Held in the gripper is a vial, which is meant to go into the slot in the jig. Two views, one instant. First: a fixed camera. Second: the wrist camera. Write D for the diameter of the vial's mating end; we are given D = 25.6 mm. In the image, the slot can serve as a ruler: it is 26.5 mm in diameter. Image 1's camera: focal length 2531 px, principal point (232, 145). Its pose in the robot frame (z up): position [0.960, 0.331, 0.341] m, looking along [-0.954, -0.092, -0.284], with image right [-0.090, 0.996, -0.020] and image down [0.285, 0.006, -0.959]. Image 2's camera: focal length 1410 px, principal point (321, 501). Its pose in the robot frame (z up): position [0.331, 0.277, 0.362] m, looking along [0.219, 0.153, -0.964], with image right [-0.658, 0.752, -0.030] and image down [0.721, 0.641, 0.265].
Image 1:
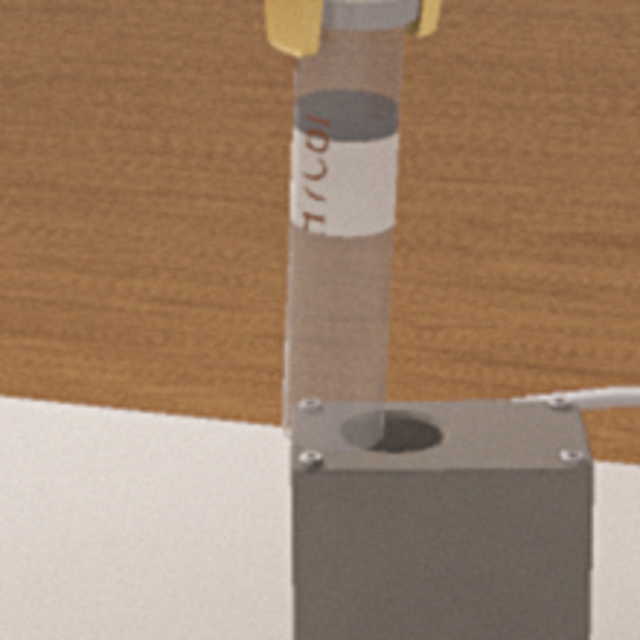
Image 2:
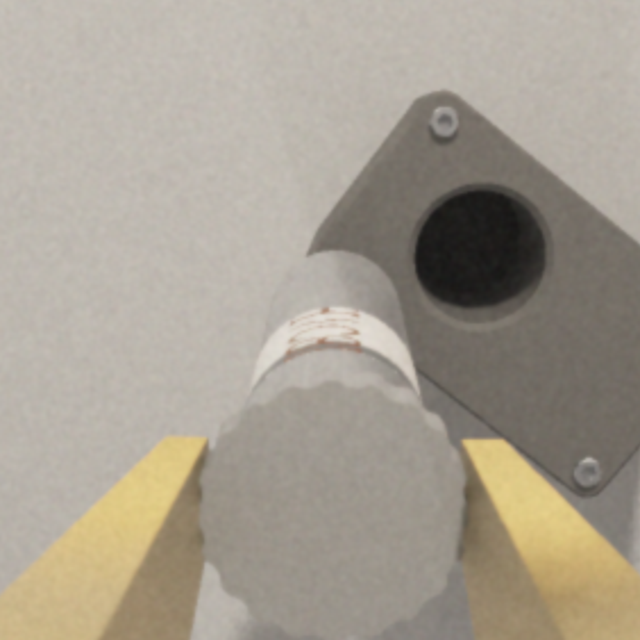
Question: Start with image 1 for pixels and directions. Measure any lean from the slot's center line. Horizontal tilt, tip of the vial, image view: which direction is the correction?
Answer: Right
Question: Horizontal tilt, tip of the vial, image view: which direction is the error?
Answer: Left
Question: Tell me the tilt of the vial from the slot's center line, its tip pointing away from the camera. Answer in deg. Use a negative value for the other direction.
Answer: +2
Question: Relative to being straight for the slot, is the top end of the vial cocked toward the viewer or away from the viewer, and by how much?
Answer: Toward the viewer, 2°
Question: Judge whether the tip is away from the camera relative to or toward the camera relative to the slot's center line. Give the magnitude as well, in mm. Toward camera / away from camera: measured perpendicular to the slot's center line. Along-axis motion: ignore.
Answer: Toward, 26.0 mm
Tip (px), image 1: (332, 434)
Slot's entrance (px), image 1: (394, 431)
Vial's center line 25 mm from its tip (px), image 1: (336, 344)
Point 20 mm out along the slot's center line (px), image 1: (394, 360)
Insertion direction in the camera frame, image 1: [0.02, 0.96, 0.28]
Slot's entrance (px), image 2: (480, 258)
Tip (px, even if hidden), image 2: (335, 315)
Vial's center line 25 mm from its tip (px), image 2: (335, 342)
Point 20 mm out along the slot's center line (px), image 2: (489, 269)
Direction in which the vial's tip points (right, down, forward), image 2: [0.01, -0.32, 0.95]
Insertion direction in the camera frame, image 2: [0.03, -0.27, 0.96]
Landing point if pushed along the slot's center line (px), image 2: (336, 308)
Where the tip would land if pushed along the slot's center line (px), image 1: (332, 471)
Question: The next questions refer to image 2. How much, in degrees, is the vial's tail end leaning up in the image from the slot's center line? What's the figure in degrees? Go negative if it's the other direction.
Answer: -3
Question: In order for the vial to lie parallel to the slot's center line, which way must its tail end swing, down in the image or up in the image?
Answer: Up
